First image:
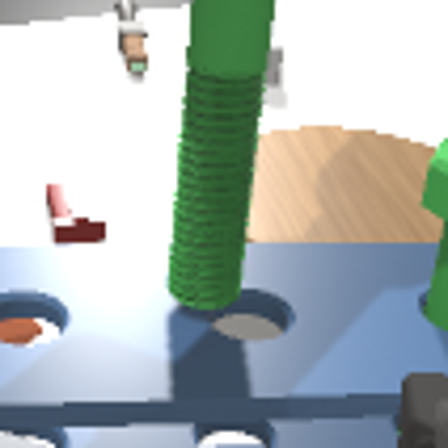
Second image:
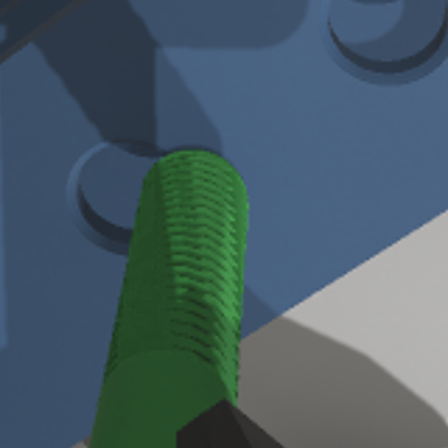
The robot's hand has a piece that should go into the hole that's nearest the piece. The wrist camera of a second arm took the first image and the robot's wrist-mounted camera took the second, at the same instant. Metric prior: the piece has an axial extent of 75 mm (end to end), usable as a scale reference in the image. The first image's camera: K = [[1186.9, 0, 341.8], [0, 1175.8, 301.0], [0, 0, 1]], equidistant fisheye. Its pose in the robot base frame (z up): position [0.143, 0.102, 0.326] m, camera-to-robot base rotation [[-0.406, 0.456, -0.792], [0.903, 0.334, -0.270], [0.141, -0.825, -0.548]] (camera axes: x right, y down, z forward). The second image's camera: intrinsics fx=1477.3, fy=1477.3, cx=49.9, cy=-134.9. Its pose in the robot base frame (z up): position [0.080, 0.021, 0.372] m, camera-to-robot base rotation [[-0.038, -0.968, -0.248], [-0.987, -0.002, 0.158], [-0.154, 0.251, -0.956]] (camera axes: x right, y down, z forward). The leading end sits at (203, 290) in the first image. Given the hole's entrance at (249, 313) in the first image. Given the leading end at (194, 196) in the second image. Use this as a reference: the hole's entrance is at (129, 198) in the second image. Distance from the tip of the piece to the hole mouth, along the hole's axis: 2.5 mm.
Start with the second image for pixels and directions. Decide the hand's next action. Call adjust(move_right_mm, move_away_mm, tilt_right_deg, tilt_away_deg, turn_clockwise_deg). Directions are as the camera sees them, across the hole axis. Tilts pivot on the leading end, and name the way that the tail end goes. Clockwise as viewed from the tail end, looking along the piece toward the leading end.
adjust(-7.1, 3.1, 0, 0, 0)
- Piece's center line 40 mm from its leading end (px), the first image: (227, 56)
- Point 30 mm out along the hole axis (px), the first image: (270, 145)
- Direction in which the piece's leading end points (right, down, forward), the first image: [-0.14, 0.82, 0.55]
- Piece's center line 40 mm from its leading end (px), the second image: (166, 415)
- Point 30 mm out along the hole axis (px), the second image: (96, 347)
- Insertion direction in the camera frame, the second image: [0.15, -0.25, 0.96]
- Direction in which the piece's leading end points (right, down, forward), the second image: [0.15, -0.25, 0.96]
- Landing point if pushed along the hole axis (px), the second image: (196, 185)
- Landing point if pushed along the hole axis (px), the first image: (202, 302)
